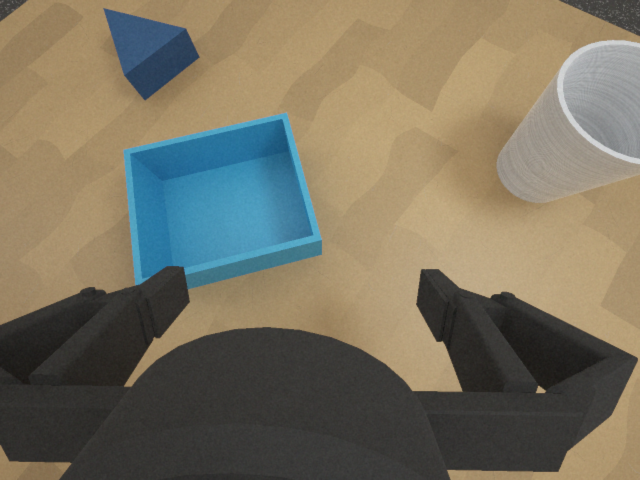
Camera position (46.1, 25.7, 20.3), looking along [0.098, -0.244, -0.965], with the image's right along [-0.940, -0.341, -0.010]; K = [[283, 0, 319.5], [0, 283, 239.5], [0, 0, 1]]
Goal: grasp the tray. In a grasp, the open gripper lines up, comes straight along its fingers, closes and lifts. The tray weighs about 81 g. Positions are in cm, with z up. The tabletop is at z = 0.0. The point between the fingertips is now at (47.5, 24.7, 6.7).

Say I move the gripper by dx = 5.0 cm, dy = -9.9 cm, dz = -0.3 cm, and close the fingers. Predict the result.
The fingers miss it, and close on air.
